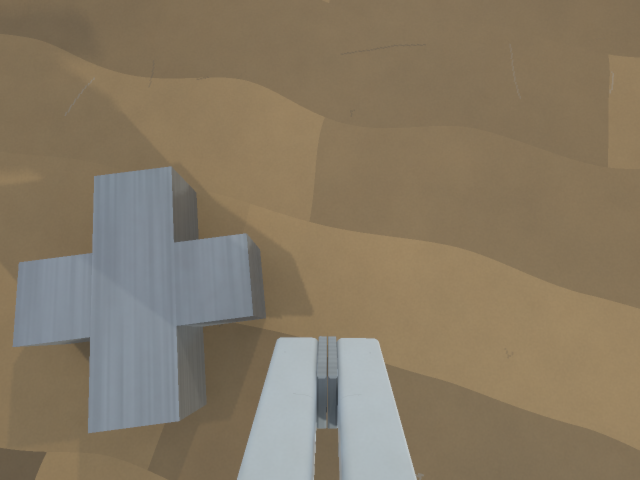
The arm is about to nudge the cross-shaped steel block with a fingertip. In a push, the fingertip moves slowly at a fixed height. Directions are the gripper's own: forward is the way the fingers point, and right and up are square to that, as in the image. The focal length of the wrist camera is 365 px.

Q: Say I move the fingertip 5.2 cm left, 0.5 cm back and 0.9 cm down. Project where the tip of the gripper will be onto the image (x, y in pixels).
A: (151, 393)

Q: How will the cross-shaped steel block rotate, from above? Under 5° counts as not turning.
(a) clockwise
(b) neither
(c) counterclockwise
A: a
